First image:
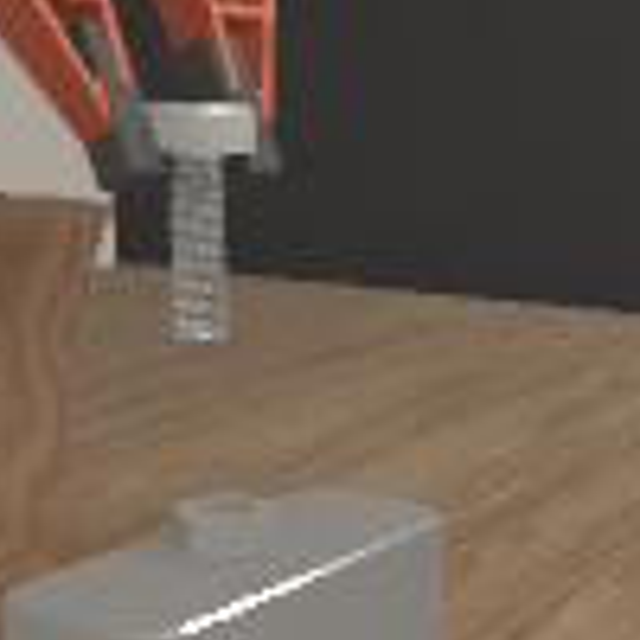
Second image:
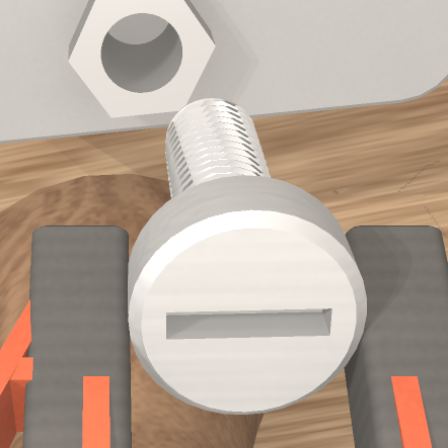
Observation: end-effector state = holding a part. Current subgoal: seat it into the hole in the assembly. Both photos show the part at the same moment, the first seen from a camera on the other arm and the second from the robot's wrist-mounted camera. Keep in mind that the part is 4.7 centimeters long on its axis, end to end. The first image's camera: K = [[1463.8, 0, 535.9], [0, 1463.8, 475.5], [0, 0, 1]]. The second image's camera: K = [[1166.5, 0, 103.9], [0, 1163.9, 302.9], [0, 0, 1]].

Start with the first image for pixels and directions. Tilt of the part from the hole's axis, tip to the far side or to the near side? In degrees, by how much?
near side, 1°
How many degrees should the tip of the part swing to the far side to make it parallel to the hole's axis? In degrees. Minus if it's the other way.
1
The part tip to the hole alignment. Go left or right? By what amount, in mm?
right, 5 mm
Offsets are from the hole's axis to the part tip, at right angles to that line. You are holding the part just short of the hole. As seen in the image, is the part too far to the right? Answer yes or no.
No
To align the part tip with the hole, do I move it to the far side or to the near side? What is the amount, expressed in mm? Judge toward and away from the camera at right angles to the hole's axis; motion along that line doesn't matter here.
far side, 5 mm
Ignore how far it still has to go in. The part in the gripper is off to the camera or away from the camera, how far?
To the camera, 5 mm.
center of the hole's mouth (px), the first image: (224, 508)
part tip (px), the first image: (199, 336)
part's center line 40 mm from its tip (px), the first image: (196, 138)
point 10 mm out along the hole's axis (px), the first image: (224, 463)
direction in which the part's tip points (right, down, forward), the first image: [-0.04, 0.97, 0.23]
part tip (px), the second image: (210, 138)
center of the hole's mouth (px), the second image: (141, 53)
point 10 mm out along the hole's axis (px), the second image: (144, 73)
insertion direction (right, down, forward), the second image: [-0.01, -0.49, 0.87]
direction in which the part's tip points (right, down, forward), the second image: [0.00, -0.50, 0.87]
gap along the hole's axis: 39 mm
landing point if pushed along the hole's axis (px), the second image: (187, 49)
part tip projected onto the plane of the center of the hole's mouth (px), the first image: (202, 515)
